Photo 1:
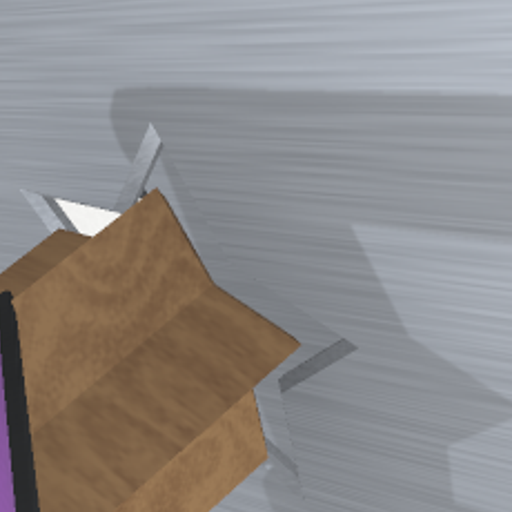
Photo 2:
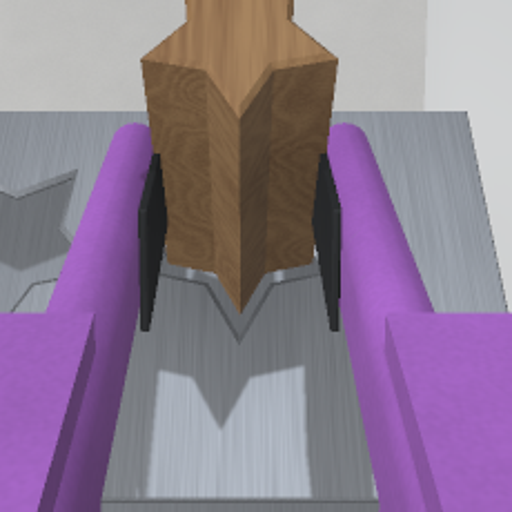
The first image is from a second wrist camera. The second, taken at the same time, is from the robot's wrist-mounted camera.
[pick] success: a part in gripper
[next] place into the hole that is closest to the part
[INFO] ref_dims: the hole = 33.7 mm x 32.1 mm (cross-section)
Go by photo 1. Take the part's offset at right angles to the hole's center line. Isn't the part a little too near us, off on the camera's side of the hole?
Yes

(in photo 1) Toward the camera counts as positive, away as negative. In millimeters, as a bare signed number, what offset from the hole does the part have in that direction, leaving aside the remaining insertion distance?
0.6

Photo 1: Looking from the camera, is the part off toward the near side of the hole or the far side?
Near side
